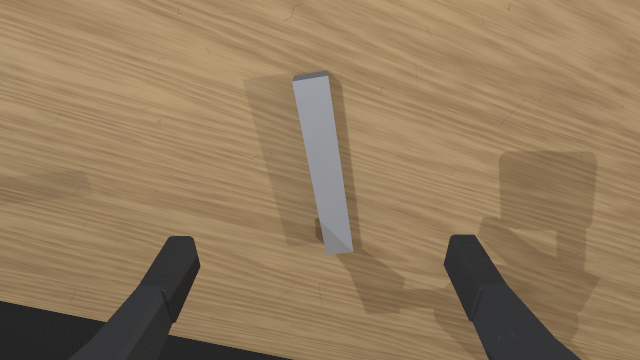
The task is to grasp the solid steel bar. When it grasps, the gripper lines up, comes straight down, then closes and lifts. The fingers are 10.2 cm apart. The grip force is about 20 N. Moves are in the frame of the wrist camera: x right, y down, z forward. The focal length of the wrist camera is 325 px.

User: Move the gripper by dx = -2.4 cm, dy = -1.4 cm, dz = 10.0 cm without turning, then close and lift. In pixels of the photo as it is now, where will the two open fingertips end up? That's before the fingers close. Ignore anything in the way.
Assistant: [217, 202] and [359, 201]

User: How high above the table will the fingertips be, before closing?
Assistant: 0.7 cm

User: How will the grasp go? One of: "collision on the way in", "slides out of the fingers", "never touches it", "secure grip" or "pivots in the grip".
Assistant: secure grip

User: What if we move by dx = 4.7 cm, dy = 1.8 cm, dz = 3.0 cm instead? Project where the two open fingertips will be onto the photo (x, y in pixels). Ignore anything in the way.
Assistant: [314, 274] and [517, 273]

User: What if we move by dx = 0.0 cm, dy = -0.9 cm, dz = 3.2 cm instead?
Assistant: [221, 221] and [421, 219]

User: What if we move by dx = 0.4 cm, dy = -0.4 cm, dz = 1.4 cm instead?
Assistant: [218, 236] and [444, 235]

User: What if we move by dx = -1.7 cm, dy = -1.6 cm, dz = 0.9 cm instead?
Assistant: [167, 211] and [400, 210]
